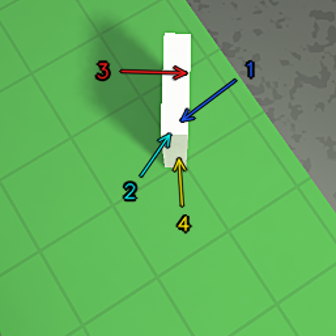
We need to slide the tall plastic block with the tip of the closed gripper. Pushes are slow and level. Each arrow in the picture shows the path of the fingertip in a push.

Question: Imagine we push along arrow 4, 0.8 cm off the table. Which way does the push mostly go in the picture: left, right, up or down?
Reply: up

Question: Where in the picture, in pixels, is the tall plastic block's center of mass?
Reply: (176, 108)

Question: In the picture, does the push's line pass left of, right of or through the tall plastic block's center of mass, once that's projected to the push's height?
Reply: Through it

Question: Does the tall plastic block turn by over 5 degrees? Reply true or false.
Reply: false
